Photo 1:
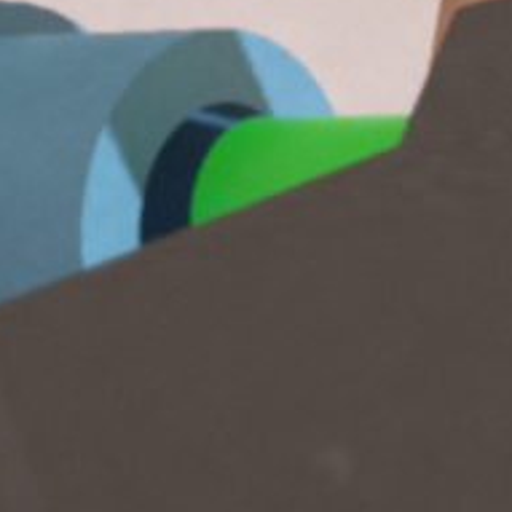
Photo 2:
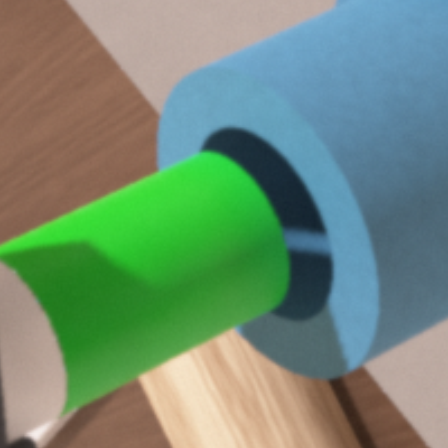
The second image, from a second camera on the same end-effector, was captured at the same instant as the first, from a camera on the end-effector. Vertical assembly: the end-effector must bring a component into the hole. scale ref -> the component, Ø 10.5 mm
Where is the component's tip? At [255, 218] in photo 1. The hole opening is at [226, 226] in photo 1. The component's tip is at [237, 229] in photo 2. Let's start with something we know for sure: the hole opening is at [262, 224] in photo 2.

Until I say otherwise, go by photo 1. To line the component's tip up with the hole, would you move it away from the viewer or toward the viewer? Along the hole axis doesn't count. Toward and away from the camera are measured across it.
toward
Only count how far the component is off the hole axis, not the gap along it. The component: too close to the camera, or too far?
Too far
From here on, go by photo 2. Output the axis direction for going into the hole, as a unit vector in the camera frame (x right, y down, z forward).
[0.83, -0.35, 0.44]
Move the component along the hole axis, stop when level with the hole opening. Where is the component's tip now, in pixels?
[253, 221]
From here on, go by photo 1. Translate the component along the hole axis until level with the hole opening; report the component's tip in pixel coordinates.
[237, 217]
